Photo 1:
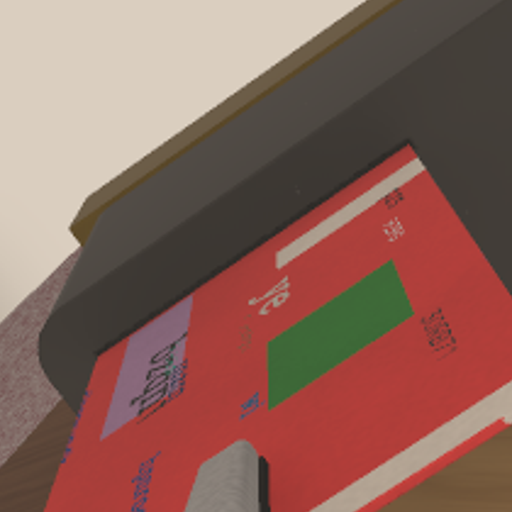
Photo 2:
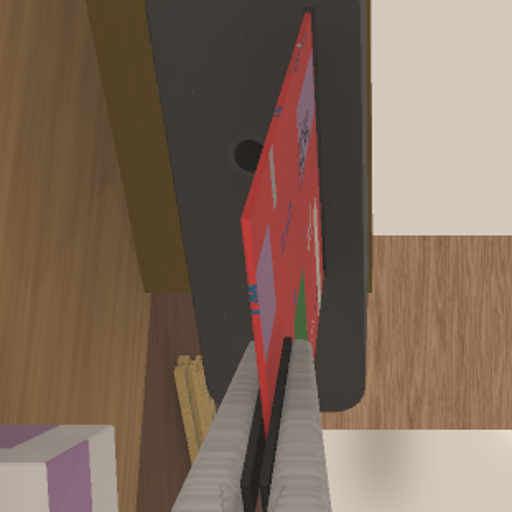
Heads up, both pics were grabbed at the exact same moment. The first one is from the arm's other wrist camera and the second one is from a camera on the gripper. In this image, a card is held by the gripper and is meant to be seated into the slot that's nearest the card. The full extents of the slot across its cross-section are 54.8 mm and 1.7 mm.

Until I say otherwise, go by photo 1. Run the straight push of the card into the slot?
Yes. It's lined up and straight, so push it straight in.
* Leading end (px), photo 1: (252, 254)
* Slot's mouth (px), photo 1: (252, 253)
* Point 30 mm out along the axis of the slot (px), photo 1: (252, 323)
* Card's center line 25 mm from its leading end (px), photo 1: (252, 311)
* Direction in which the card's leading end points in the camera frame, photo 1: [0.00, -0.21, 0.98]
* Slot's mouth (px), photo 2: (315, 155)
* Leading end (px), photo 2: (315, 157)
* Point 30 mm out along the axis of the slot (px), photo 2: (304, 221)
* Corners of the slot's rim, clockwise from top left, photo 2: (303, 12), (313, 12), (325, 273), (317, 273)
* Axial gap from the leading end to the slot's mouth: 1 mm
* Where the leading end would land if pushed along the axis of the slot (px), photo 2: (315, 155)
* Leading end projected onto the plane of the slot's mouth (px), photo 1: (252, 253)
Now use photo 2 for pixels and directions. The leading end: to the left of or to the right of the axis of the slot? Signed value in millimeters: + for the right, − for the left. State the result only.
0
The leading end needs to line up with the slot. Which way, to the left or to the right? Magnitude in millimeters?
0 mm
